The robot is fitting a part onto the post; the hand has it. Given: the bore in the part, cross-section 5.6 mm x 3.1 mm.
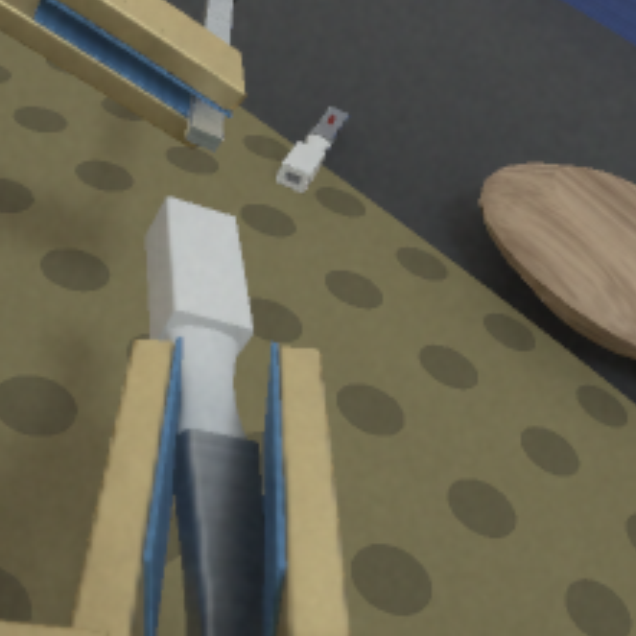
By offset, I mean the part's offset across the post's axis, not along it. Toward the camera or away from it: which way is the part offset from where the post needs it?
Away
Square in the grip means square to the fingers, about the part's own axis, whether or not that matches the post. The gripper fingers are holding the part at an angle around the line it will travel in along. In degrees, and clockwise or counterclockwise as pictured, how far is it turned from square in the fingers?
24 degrees, clockwise
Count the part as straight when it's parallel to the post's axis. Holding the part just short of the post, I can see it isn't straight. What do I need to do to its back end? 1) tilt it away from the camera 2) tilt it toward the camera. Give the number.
2
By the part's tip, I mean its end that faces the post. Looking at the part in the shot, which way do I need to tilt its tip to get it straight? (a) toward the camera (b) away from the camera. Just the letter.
b
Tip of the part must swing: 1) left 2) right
2
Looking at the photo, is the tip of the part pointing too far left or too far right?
It's pointing too far left.
